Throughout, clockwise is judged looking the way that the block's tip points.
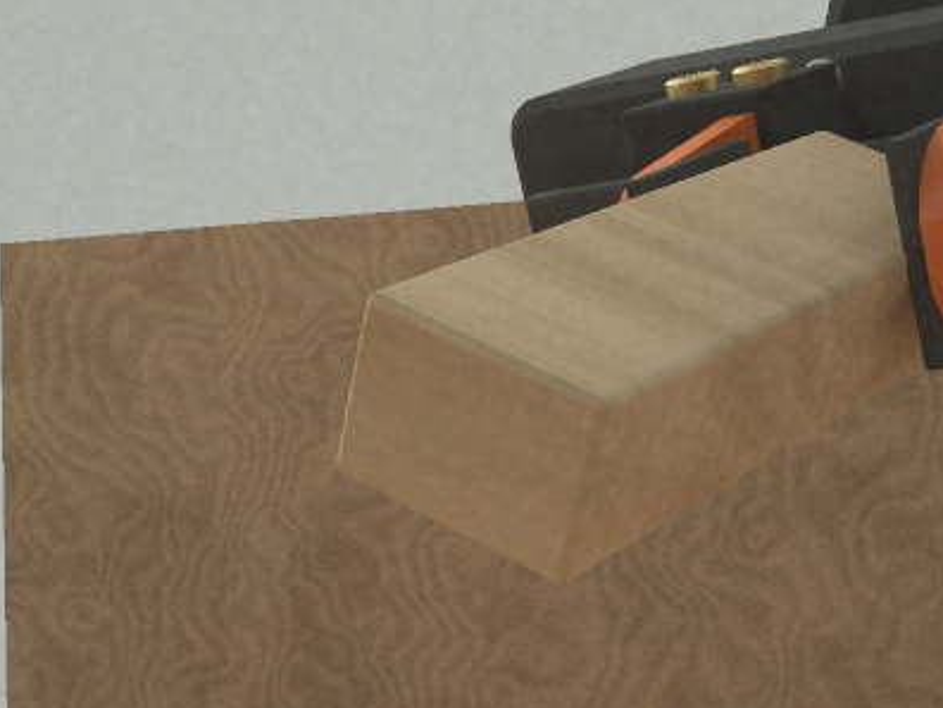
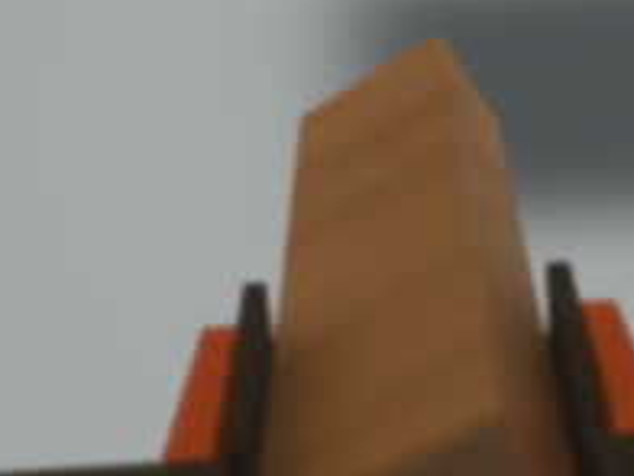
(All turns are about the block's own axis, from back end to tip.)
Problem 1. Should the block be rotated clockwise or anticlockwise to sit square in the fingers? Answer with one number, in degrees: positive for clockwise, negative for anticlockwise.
+28
